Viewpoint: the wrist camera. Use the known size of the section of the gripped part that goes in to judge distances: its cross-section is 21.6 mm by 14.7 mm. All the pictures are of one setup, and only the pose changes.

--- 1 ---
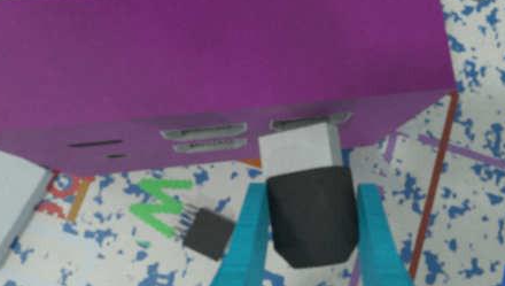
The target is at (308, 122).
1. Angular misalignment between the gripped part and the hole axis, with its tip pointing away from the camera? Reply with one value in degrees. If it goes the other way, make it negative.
0
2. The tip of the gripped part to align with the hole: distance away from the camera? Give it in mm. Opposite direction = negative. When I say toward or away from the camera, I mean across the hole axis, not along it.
-1
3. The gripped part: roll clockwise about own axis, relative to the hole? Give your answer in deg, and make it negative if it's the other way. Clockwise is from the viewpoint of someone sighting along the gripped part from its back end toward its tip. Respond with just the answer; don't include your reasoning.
-31
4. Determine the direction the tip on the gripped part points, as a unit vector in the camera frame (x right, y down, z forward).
[-0.14, -0.97, 0.20]
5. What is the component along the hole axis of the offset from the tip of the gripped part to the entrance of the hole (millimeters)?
3 mm

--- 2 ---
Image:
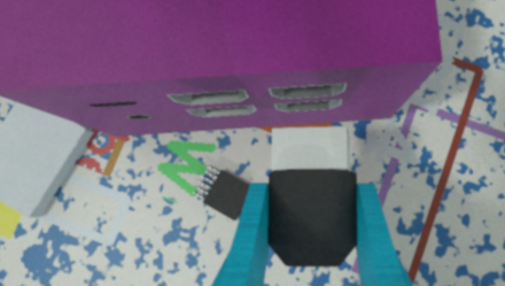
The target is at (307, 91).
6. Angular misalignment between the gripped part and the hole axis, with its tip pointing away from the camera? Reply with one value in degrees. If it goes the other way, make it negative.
+3
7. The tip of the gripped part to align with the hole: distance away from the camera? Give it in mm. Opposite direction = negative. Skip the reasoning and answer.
+5
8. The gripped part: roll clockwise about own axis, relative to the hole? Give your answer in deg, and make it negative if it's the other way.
-8
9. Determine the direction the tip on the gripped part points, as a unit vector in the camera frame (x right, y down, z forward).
[0.01, -0.98, 0.21]
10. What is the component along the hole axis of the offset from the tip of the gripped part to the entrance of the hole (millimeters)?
13 mm

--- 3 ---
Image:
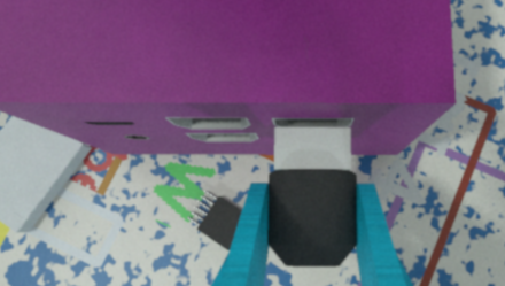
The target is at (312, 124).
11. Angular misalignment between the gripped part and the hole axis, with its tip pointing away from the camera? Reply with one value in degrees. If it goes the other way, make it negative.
0
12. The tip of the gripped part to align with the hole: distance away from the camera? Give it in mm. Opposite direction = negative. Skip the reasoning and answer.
0
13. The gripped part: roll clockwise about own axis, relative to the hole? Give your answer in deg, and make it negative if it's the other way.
0
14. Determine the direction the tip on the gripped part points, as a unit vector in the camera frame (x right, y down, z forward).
[0.01, -0.98, 0.21]
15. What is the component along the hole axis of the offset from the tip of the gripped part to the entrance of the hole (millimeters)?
2 mm

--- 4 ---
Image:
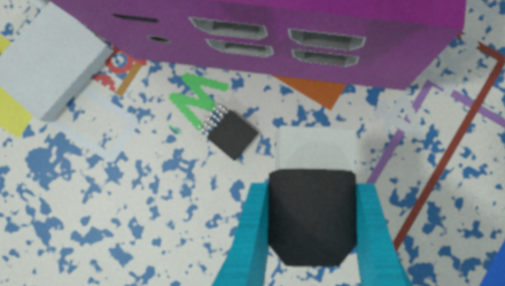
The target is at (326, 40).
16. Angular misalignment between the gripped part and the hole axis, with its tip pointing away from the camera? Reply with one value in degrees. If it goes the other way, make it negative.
+5
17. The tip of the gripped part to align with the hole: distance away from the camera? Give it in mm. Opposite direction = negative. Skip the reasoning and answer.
+5
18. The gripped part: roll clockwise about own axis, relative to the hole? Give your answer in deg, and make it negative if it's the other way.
+12
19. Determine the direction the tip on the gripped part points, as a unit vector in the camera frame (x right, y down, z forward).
[0.01, -0.98, 0.21]
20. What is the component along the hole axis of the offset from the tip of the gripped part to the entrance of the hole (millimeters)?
30 mm

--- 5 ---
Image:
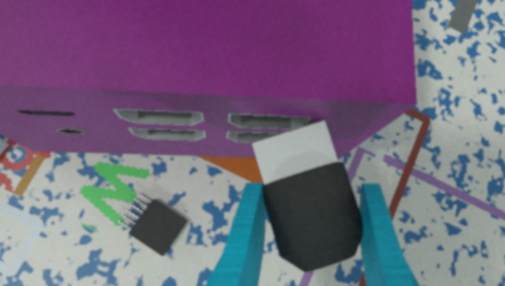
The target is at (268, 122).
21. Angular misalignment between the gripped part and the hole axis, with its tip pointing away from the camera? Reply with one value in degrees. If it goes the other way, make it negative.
-2
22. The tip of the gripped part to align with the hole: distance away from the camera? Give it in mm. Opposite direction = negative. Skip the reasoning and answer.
-2
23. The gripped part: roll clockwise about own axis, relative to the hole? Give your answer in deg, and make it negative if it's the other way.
-10
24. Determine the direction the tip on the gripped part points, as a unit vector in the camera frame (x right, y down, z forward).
[-0.30, -0.94, 0.17]
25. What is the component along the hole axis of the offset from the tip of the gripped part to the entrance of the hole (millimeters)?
3 mm

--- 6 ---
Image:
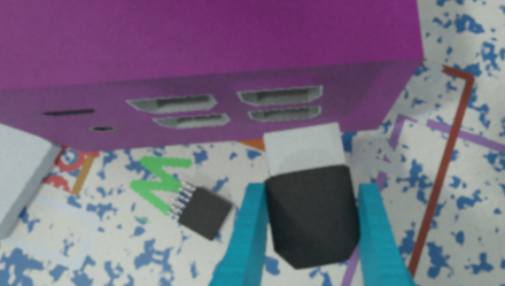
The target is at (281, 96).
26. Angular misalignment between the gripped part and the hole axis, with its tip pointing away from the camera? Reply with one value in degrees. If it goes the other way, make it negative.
0
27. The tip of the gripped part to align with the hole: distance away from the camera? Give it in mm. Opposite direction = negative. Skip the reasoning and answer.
-8
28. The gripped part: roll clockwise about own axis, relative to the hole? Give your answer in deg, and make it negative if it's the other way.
+6
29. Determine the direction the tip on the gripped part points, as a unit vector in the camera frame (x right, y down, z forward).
[-0.17, -0.96, 0.21]
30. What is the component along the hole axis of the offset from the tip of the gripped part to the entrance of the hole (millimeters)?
9 mm

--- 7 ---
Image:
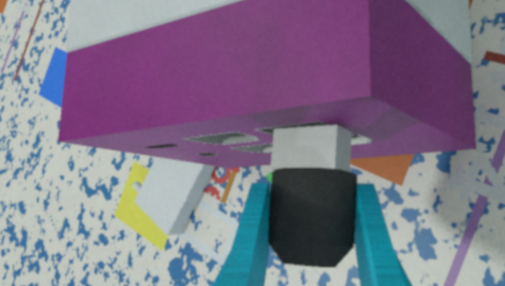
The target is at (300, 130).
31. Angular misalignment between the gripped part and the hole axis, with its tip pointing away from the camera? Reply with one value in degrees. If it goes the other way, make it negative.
+1
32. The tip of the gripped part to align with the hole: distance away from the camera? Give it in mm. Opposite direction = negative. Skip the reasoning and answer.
+2
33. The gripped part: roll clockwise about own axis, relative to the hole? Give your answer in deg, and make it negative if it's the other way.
+1
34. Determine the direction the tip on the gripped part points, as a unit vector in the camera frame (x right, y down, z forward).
[0.07, -0.97, 0.22]
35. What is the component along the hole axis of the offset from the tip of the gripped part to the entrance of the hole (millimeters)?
1 mm

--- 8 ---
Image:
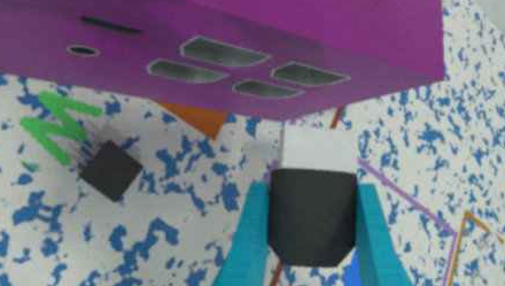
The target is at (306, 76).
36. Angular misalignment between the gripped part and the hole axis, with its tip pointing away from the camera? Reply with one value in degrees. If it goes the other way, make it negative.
0
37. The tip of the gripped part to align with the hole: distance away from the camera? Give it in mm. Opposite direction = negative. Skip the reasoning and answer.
+5
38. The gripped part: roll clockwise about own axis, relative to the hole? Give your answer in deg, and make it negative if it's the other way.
-26
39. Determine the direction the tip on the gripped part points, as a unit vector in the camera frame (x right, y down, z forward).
[0.05, -0.98, 0.20]
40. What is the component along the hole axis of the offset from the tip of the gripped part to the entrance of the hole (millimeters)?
19 mm
